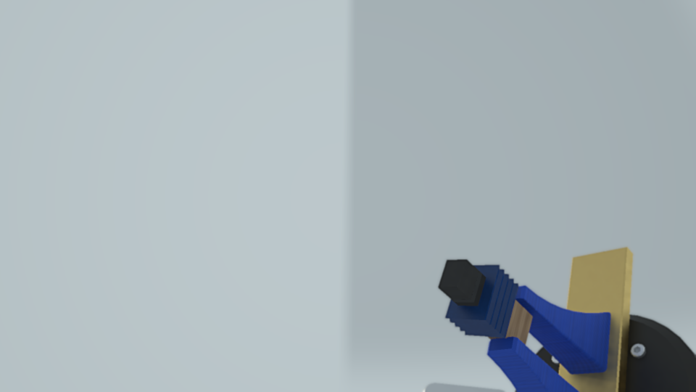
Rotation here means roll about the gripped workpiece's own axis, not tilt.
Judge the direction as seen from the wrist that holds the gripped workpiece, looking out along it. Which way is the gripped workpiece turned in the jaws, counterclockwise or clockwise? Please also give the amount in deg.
Counterclockwise, 8°
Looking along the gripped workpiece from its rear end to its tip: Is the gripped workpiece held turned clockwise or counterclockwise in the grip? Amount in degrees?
Counterclockwise, 8°
